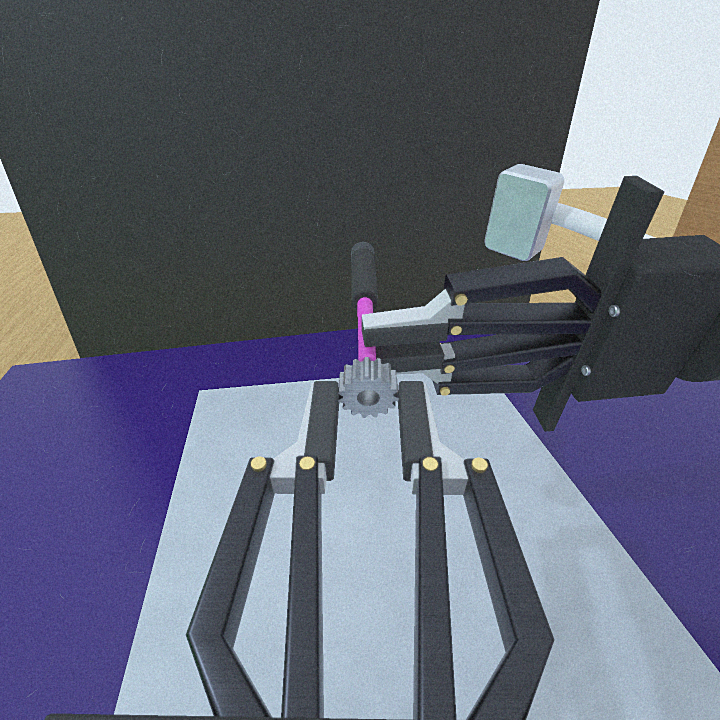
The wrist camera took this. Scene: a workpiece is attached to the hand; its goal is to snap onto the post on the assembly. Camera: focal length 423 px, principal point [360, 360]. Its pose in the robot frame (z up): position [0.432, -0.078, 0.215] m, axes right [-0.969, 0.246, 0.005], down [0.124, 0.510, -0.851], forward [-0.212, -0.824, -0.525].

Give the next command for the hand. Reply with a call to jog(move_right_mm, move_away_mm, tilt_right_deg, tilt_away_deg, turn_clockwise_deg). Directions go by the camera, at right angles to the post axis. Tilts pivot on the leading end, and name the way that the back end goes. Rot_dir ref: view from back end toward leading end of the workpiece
jog(0.0, 2.5, 2, 0, 0)

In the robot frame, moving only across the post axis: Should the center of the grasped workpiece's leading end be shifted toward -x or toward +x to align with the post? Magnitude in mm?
0 mm

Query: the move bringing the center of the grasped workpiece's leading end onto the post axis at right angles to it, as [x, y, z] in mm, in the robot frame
[-0.2, -0.4, -2.5]

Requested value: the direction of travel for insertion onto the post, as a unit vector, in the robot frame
[-0.22, -0.96, 0.18]

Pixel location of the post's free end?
[367, 361]

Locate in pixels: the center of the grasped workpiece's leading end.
[368, 378]

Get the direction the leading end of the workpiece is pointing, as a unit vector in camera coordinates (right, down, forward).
[0.02, -0.67, 0.75]

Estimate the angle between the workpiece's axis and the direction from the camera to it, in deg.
44

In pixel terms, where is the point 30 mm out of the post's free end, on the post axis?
[369, 416]

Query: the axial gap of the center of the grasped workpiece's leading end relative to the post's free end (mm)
13

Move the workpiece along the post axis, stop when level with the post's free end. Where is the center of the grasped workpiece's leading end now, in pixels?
[367, 357]

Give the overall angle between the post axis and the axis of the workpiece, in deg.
2
